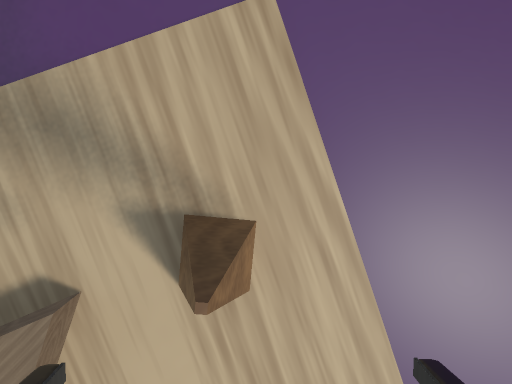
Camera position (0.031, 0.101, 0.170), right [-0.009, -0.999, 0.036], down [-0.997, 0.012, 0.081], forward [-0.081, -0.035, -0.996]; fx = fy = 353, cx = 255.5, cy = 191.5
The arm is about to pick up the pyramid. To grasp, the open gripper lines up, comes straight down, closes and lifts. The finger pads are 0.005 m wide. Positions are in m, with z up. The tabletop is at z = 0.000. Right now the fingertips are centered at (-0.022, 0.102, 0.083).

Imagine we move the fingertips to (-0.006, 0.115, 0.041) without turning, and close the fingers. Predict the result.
It's held firmly, and lifts cleanly.
